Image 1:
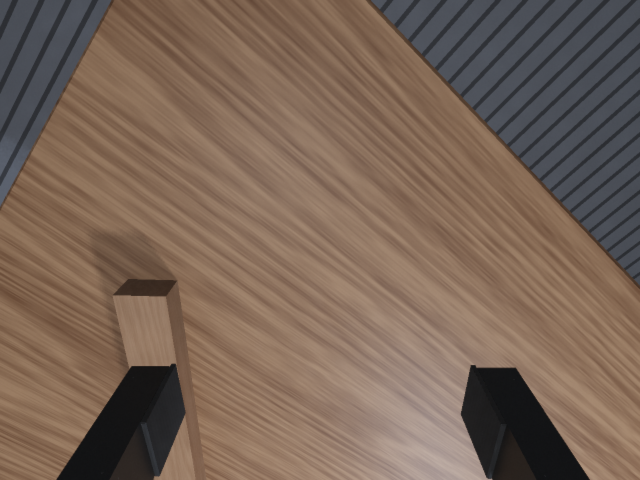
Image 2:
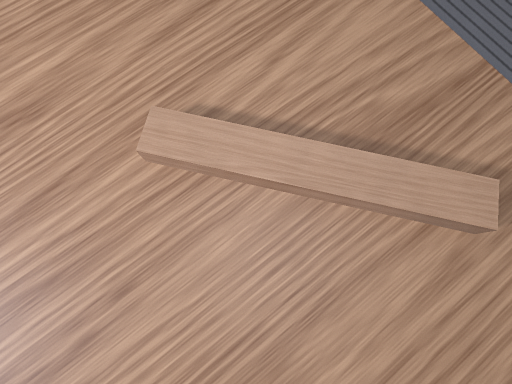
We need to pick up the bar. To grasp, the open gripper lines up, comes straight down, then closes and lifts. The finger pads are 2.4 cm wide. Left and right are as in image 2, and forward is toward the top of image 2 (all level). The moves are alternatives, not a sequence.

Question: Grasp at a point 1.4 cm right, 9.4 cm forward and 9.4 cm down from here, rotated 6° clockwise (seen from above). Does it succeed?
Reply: Yes

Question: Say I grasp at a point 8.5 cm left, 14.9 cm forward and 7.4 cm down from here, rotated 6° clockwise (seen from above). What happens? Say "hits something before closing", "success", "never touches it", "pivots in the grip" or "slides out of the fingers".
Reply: never touches it

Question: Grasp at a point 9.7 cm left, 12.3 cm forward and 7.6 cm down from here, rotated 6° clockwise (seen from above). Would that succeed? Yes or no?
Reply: No

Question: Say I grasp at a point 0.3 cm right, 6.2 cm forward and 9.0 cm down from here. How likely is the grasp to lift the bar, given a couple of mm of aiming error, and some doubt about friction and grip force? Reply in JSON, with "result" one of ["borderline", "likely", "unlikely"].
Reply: {"result": "unlikely"}

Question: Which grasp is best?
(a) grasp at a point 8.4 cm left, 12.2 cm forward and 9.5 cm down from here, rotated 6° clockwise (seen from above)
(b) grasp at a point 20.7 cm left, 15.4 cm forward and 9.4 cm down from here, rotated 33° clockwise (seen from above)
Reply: (a)
